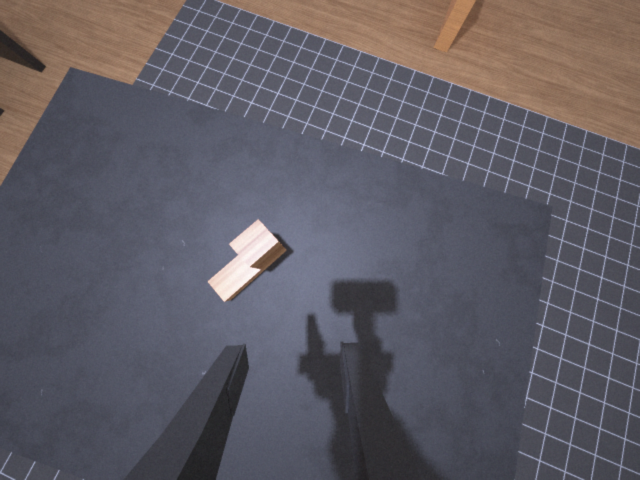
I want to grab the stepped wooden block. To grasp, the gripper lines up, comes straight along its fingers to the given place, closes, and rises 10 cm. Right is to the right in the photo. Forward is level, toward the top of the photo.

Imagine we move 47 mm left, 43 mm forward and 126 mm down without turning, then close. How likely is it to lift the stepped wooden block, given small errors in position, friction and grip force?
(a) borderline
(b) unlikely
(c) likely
b

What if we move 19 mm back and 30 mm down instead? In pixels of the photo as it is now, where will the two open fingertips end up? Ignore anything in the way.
[262, 376] and [335, 374]

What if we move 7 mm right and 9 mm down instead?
[268, 349] and [353, 347]
